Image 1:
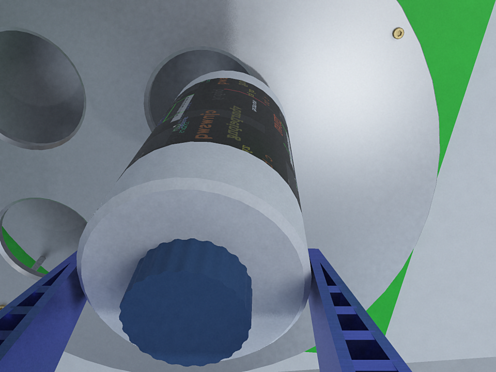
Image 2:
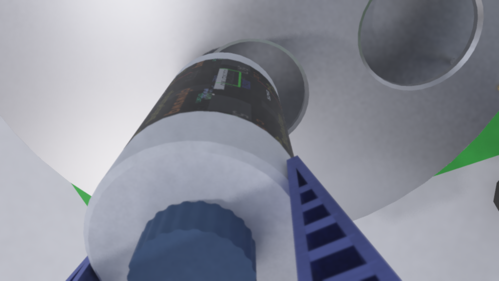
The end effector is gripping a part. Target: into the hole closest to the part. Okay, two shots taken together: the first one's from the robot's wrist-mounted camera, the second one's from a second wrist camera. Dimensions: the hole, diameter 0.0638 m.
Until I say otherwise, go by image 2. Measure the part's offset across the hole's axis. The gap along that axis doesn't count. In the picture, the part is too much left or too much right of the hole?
Too much left
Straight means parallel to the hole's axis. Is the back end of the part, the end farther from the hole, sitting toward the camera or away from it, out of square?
Toward the camera
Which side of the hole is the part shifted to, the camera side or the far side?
The far side, 2.4 mm.
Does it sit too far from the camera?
Yes.
